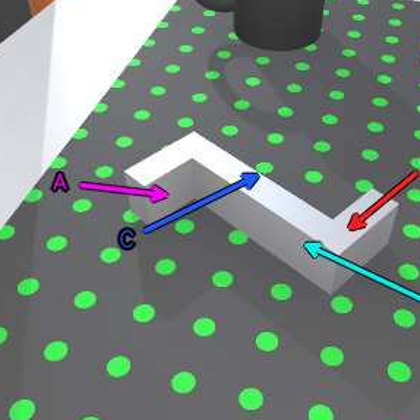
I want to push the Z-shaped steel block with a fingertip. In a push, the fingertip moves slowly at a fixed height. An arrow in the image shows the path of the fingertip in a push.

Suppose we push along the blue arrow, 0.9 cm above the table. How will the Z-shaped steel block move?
It slides, and turns clockwise by about 25° (seen from above).
